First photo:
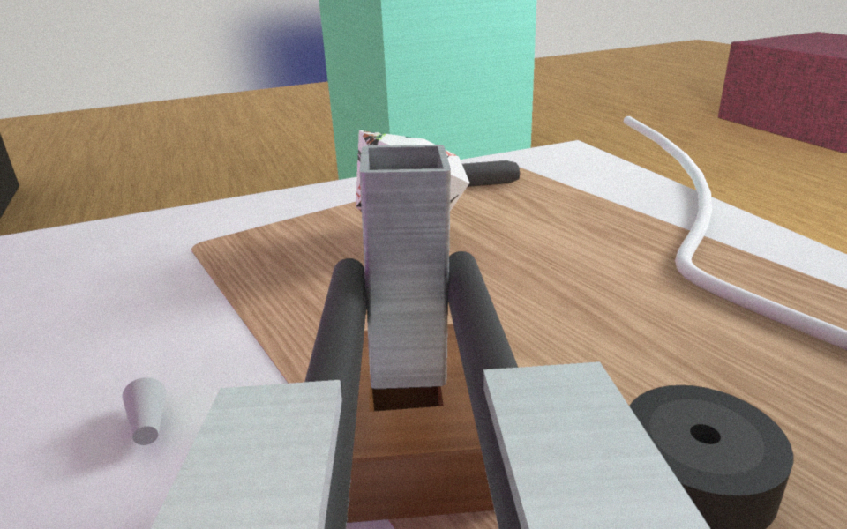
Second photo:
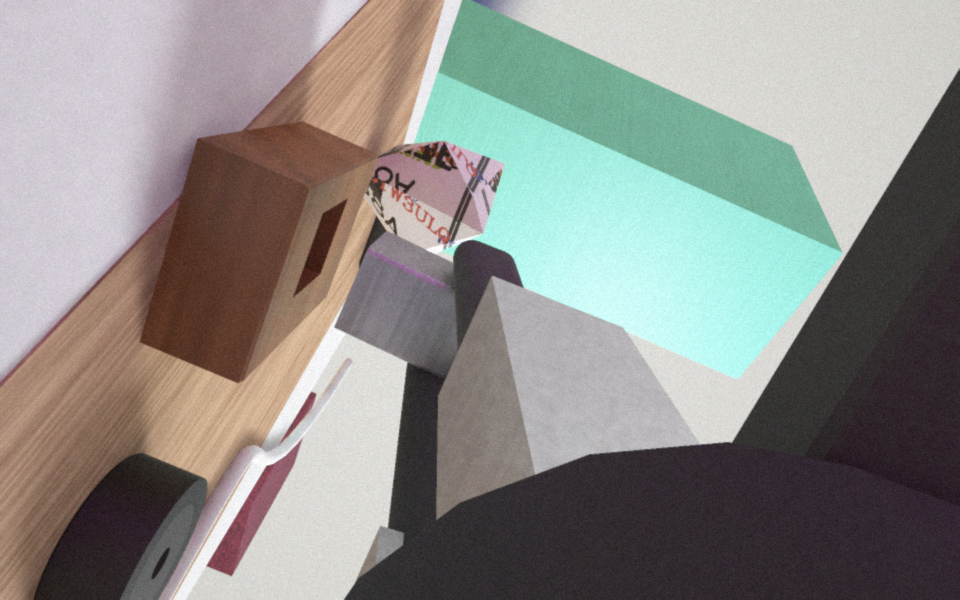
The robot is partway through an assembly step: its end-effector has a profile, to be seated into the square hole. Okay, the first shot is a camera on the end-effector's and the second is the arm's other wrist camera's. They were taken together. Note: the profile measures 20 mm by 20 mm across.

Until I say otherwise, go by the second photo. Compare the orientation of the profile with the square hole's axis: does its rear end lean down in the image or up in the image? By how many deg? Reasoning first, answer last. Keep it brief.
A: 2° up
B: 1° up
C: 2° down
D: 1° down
Leading end at [361, 277]
20 mm back along its center line: [442, 315]
If it were straight, that would be at [443, 312]
The difference has a component of 3.4 px down in the image
At about 4.44 px/mm, that's 3.4 / 4.44 = 0.8 mm
Its rear end leans asin(0.8 / 20) = 2° that way, so its leading end points up in the image
So: C
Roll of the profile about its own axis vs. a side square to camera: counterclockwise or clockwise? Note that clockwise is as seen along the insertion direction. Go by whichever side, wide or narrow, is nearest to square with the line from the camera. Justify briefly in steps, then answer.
Across its leading end, its midline runs from [345, 315] to [378, 238]
Square to the camera, that would run from [342, 317] to [381, 237]
So it's rolled about 19° counterclockwise
So: Counterclockwise
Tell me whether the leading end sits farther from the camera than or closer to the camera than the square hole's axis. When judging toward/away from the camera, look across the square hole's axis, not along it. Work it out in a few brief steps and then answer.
The second photo: leading end at [361, 277], square hole at [321, 246]
The first photo: leading end at [407, 364], square hole at [404, 385]
Let g be the gap along the axis, d the offset away from the second photo's camera, and s the offset downward in the second photo
s ≈ 3.0 mm
In the second photo it looks 10.7 mm out along the axis: 0.98 g + 0.19 d = 10.7
In the first photo it looks 5.7 mm out along the axis: 0.78 g + 0.59 d - 0.21 s = 5.7
Solving: g = 11.9 mm, d = -5.0 mm
So: Closer
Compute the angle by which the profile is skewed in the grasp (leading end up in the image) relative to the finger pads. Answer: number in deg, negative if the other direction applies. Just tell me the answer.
2
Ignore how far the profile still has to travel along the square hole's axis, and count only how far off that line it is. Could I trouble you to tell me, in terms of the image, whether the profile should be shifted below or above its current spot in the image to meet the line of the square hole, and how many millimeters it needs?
Above, 3.0 mm
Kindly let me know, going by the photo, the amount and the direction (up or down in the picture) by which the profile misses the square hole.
Down, 3.0 mm
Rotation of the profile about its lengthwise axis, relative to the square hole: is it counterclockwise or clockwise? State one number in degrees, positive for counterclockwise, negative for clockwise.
-1
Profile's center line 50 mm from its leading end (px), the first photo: [404, 193]
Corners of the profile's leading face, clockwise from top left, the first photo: [371, 344], [440, 341], [447, 385], [370, 388]
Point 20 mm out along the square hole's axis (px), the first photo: [401, 327]
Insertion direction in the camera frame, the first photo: [0.04, 0.89, 0.46]
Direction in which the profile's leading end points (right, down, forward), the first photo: [0.00, 0.89, 0.46]
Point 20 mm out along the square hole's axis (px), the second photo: [401, 280]
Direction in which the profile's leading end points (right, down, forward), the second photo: [-0.90, -0.43, -0.05]
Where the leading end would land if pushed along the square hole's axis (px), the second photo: [312, 256]
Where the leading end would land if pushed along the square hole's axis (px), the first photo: [409, 398]
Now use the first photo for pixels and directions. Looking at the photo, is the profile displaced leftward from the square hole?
No
